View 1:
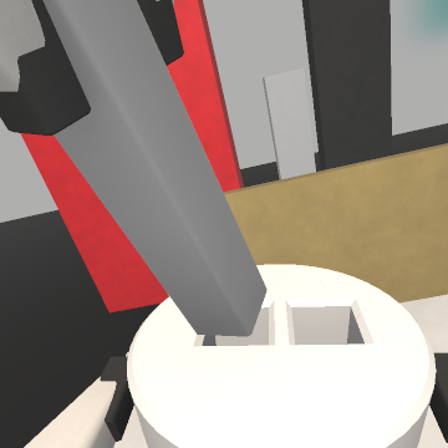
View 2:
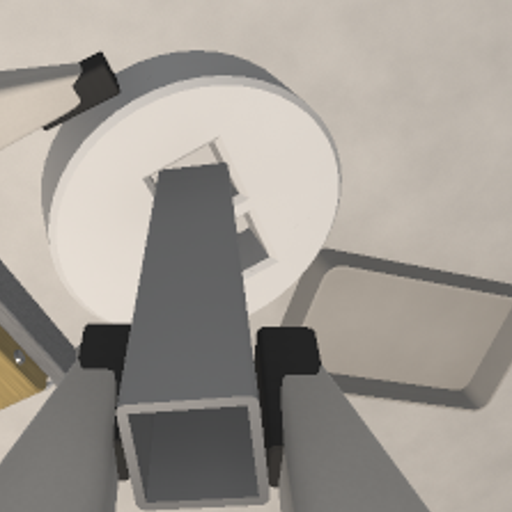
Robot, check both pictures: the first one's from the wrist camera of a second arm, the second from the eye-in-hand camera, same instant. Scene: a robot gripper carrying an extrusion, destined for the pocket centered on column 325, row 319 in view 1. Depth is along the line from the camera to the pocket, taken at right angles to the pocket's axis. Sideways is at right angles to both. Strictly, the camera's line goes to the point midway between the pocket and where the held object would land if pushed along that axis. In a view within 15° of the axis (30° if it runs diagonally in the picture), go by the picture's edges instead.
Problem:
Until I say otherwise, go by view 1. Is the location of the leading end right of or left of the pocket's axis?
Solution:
Left

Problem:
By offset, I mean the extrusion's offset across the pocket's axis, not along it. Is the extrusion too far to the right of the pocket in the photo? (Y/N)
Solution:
N

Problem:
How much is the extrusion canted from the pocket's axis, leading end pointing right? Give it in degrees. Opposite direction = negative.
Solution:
16

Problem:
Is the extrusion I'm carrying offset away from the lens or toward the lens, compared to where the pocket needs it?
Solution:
It's offset toward the lens.

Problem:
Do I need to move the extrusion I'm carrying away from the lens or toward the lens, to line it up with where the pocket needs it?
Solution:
I need to move it away from the lens.

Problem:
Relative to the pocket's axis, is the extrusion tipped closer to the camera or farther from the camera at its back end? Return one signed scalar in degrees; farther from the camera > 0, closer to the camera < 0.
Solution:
-13

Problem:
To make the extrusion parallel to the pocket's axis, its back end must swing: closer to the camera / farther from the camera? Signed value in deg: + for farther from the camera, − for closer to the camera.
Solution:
13

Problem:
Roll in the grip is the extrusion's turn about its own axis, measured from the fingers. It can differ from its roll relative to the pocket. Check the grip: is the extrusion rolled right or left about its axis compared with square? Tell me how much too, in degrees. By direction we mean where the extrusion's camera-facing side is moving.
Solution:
Right, 7°

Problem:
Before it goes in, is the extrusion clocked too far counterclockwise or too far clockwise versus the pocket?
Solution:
clockwise

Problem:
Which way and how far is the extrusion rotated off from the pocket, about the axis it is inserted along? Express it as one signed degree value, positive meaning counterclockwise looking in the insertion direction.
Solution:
-18°
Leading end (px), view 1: (232, 310)
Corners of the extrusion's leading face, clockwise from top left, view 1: (216, 289), (268, 287), (250, 336), (194, 334)
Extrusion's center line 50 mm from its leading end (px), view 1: (153, 173)
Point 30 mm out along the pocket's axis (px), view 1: (330, 235)
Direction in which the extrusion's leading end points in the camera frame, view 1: [0.34, 0.71, 0.61]
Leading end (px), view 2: (196, 198)
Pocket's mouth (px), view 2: (232, 254)
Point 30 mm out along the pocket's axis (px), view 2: (270, 316)
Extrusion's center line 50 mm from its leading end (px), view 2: (196, 287)
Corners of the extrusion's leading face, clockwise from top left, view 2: (157, 170), (228, 161), (235, 226), (167, 233)
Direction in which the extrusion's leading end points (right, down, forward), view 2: [0.08, -0.37, 0.93]
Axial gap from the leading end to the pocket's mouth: 5.5 mm
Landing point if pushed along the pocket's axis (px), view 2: (191, 189)
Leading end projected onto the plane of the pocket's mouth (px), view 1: (233, 324)
